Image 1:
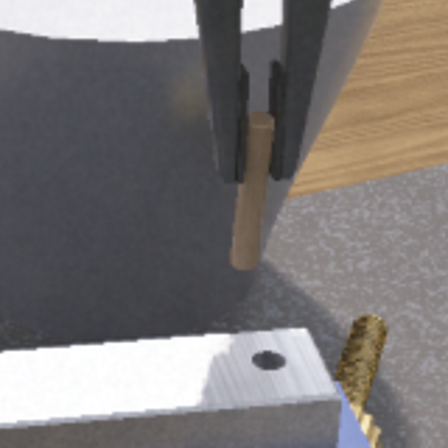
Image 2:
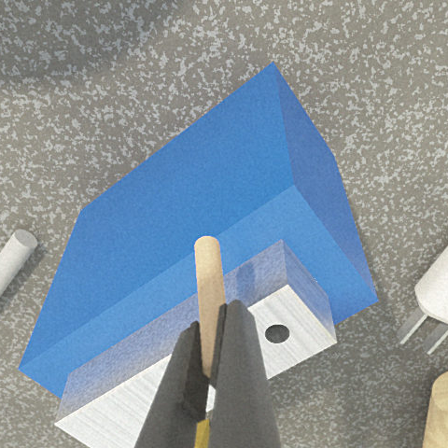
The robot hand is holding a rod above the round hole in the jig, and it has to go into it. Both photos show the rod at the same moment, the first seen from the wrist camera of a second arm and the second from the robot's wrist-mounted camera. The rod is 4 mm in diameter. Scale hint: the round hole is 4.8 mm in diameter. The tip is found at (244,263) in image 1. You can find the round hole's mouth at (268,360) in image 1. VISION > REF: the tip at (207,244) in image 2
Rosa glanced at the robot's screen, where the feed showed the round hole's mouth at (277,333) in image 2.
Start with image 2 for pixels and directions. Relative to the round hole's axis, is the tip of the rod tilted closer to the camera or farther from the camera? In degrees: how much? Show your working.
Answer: If it were straight, the rod would be seen about 32° from end-on
It's seen about 38° from end-on
Its back end leans 38 - 32 = 6° farther from the camera, so its tip points closer to the camera
So: 6 degrees closer

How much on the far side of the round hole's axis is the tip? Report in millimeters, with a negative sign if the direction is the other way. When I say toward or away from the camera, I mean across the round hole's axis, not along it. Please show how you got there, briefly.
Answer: Image 2: tip at (207,244), round hole at (277,333)
Image 1: tip at (244,263), round hole at (268,360)
Let g be the gap along the axis, d the offset away from image 2's camera, and s the offset to the right in image 2
s ≈ -11.8 mm
In image 2 it looks -15.2 mm out along the axis: 0.65 g + 0.76 d + 0.06 s = -15.2
In image 1 it looks 14.0 mm out along the axis: 0.83 g - 0.53 d - 0.18 s = 14.0
Solving: g = 1.4 mm, d = -20.2 mm
So: -20.2
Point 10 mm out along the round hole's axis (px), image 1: (273,299)
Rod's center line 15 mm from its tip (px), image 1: (253,182)
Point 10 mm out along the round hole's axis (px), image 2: (280,371)
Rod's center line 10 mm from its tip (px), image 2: (210,287)
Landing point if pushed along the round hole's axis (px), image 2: (207,240)
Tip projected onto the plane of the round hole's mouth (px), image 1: (243,270)

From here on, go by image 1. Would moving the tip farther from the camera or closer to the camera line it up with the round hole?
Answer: Closer

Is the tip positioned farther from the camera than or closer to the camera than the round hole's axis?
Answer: Farther

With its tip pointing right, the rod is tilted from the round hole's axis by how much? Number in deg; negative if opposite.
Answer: -2
